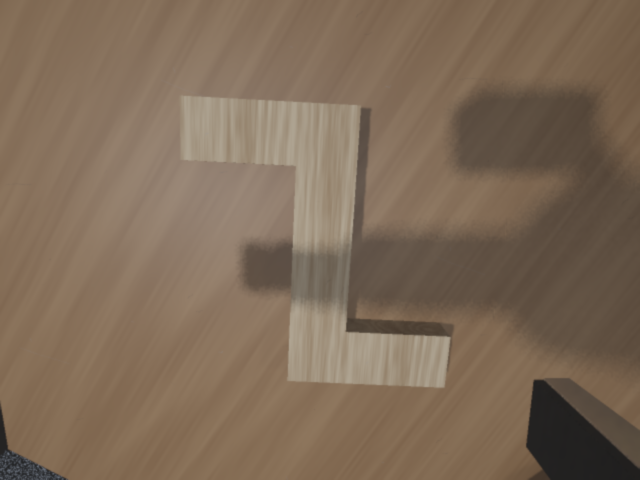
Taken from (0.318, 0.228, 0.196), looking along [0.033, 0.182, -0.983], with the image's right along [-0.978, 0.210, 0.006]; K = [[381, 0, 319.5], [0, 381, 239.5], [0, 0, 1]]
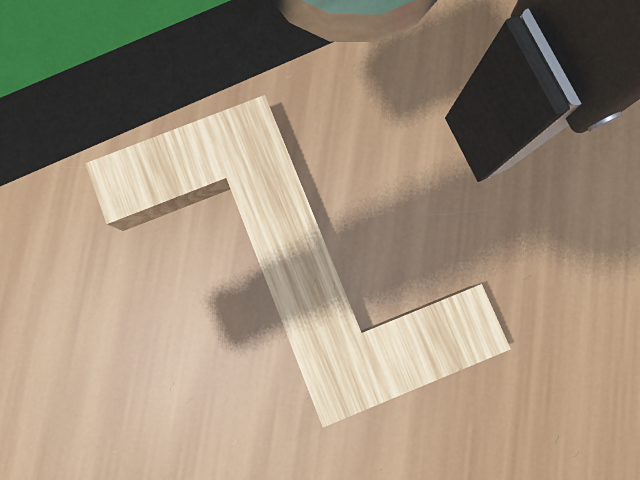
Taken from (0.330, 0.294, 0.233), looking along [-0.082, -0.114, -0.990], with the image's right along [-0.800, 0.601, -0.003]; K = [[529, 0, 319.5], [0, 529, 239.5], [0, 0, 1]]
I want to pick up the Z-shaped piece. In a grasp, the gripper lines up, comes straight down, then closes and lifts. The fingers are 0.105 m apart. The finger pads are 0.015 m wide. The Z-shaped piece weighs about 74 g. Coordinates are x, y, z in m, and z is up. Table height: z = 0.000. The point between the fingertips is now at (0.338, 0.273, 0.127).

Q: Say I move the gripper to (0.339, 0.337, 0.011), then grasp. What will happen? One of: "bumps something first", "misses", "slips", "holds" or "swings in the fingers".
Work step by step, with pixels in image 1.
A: Open fingertips: (224, 381) and (421, 381)
Their height above the table: 0.011 m
Way in: a finger hits the Z-shaped piece at (429, 376).
Answer: bumps something first
